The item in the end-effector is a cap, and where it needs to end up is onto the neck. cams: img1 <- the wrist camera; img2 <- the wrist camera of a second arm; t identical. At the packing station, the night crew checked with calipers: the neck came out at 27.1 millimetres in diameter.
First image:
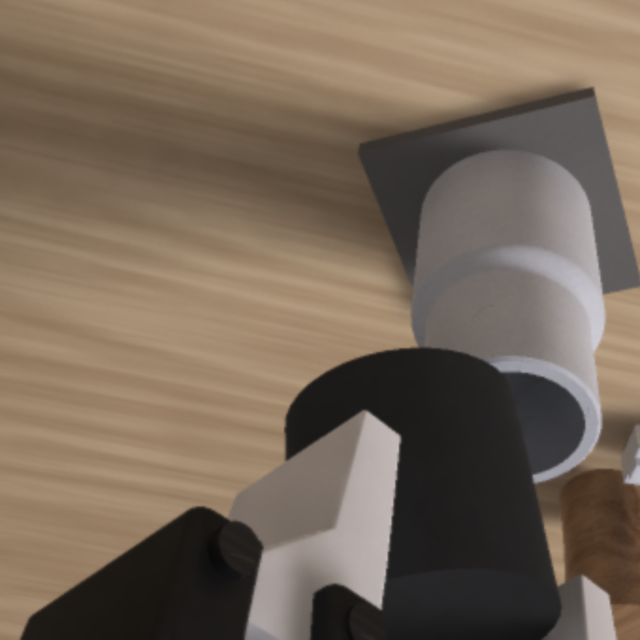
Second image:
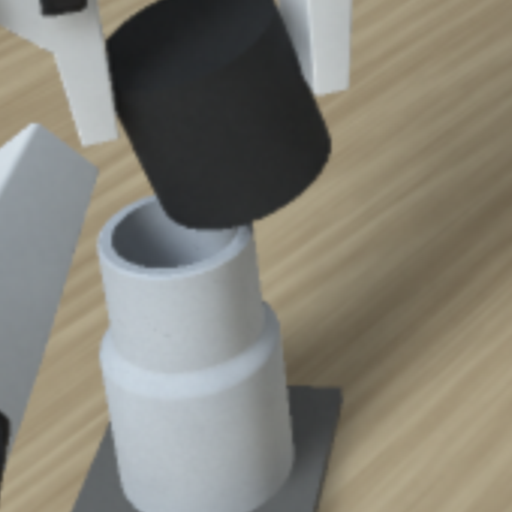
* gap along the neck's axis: 4.3 mm
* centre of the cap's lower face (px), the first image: (401, 416)
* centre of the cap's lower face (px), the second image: (246, 169)
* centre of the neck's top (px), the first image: (509, 426)
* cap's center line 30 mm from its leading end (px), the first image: (428, 629)
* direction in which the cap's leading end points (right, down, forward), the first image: [-0.15, -0.70, 0.70]

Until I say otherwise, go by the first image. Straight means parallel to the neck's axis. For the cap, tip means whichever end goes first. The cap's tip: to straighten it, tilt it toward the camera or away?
Away, by 11°.

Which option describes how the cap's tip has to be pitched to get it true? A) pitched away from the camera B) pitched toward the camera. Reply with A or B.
A
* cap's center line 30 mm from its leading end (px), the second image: (185, 35)

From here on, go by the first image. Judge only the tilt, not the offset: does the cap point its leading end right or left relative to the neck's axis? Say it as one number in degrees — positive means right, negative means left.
-10
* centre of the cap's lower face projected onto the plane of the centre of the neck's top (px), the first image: (403, 395)
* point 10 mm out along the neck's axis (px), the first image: (510, 480)

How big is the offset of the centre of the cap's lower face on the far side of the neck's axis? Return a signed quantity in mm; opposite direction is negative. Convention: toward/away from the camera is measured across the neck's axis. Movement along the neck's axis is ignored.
-5.6

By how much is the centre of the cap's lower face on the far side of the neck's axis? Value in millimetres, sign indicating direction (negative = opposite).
-5.6
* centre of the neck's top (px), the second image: (175, 230)
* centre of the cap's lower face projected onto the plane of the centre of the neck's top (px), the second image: (248, 189)

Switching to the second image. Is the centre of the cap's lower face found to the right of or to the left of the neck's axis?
right

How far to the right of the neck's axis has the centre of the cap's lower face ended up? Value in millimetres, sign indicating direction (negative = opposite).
+13.7

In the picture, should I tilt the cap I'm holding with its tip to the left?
Yes

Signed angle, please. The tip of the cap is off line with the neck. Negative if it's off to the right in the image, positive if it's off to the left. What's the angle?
-15°
